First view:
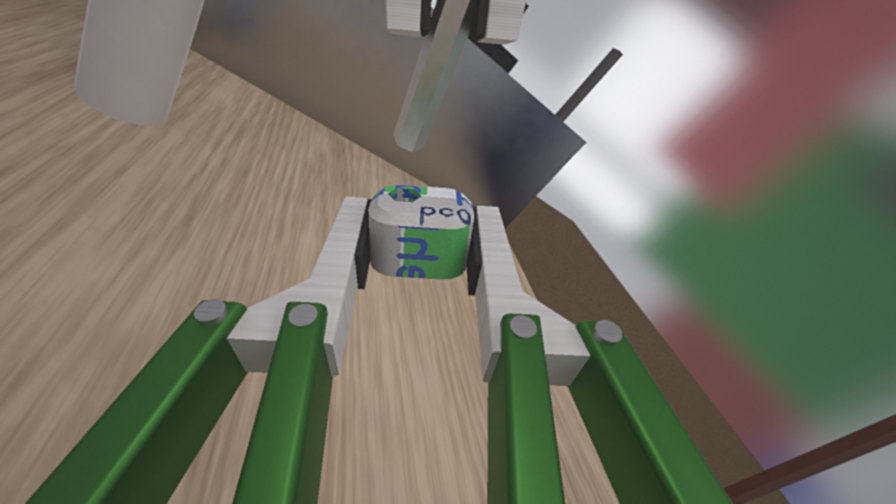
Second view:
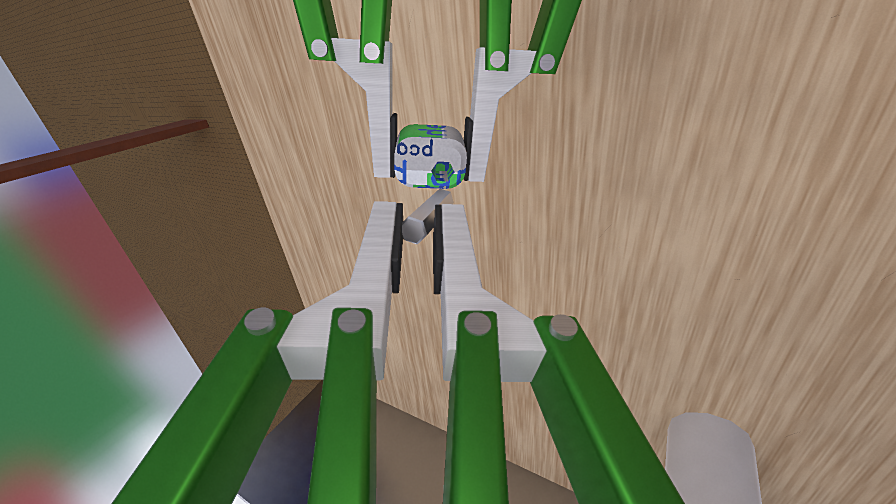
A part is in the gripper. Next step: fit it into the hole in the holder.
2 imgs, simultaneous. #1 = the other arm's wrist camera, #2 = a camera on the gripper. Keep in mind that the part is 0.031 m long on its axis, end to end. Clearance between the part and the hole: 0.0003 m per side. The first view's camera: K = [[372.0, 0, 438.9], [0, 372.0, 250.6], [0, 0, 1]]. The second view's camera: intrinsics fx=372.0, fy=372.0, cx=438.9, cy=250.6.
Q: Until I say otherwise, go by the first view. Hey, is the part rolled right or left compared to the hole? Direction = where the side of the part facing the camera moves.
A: left

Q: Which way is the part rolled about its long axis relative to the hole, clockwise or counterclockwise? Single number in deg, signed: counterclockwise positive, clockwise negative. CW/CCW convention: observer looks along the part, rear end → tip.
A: -9

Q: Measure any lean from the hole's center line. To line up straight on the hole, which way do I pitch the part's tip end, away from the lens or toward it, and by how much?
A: Toward the lens, 13°

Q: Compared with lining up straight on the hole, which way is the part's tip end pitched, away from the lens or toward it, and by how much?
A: Away from the lens, 13°

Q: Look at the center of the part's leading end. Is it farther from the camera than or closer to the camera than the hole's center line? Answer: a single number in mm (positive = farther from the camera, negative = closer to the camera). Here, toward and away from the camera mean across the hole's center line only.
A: 4.8

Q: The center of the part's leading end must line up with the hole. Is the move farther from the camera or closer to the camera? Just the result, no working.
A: closer

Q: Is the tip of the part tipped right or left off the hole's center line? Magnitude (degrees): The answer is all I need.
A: left, 16°

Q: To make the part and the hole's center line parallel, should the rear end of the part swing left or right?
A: left
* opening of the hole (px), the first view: (404, 194)
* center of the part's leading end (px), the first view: (407, 143)
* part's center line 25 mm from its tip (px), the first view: (449, 27)
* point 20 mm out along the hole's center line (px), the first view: (407, 104)
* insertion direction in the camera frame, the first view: [-0.08, 0.82, 0.57]
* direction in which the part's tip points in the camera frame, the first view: [-0.36, 0.64, 0.68]
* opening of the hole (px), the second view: (442, 171)
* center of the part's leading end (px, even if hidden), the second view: (443, 199)
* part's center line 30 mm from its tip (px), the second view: (414, 229)
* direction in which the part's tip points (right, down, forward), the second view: [0.24, -0.37, 0.90]
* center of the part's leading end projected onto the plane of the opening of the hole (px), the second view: (442, 185)
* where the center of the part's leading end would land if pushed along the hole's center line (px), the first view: (406, 185)

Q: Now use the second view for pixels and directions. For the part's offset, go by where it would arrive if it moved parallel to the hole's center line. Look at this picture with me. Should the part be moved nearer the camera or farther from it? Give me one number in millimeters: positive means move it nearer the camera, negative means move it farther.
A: +4.8 mm

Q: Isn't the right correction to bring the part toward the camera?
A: Yes
